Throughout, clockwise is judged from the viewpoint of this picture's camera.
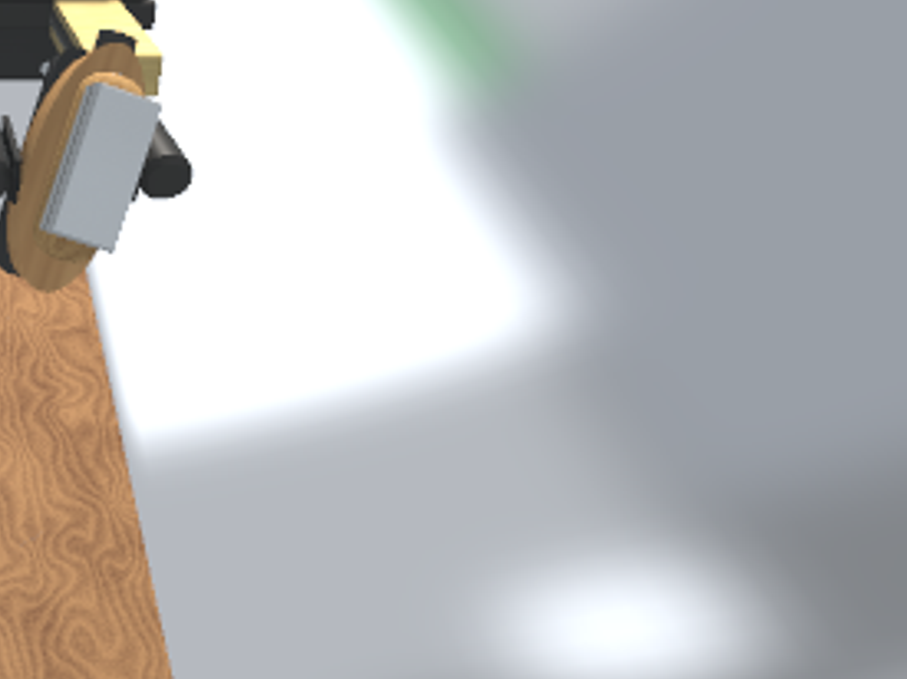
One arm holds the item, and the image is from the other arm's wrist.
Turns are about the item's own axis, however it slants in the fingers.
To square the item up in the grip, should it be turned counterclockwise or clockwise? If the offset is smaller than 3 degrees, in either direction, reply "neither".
counterclockwise
